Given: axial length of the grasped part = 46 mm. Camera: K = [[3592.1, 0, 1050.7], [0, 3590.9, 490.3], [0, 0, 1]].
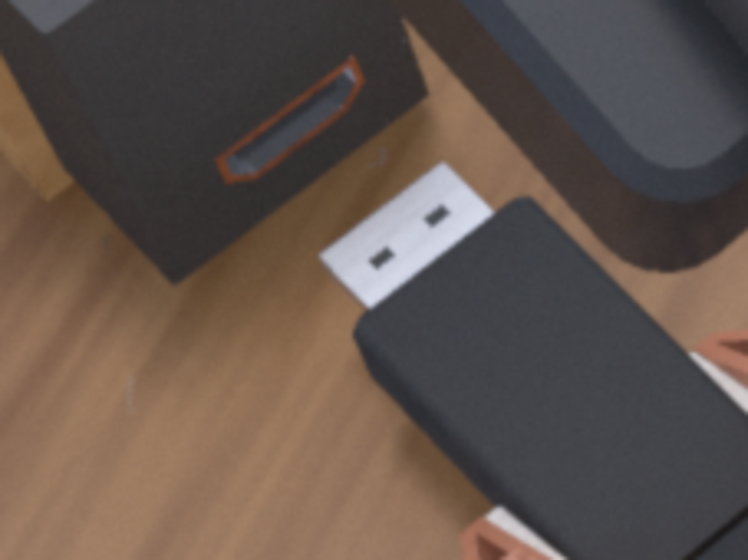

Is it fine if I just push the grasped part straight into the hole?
Yes. It's lined up and straight, so slide it straight in.
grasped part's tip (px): (385, 219)
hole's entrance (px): (293, 126)
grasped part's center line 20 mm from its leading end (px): (524, 362)
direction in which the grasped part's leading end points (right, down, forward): [-0.67, -0.65, 0.35]
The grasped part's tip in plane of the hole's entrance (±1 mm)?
no
